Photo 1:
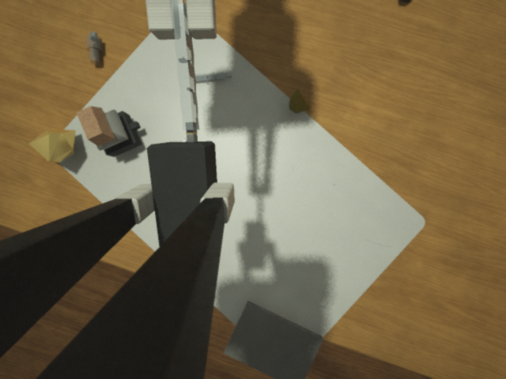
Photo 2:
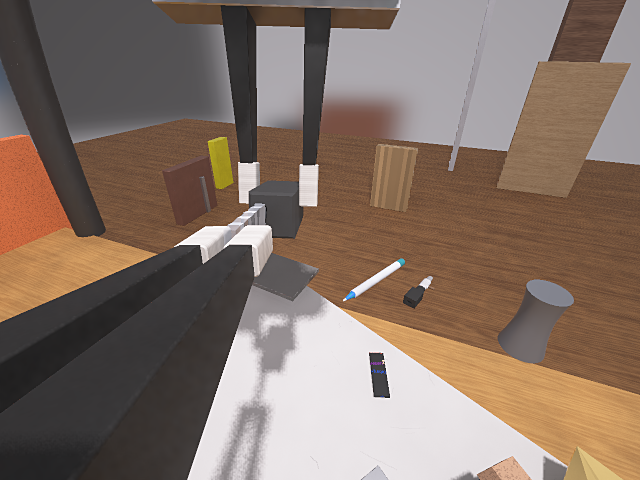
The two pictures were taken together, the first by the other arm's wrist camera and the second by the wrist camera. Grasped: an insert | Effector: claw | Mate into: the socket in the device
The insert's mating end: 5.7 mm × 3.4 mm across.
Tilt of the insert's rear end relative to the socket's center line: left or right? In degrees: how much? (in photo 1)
0°
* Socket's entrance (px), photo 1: [192, 142]
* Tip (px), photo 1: [192, 142]
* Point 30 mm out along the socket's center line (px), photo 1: [186, 63]
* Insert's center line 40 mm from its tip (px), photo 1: [183, 34]
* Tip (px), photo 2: [262, 212]
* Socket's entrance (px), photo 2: [262, 211]
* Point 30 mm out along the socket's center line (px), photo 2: [245, 228]
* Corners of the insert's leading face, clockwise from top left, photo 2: [259, 206], [266, 206], [266, 218], [259, 217]
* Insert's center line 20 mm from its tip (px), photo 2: [252, 222]
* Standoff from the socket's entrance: 0.2 mm
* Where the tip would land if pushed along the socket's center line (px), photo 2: [262, 212]
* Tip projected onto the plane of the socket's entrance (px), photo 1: [192, 142]
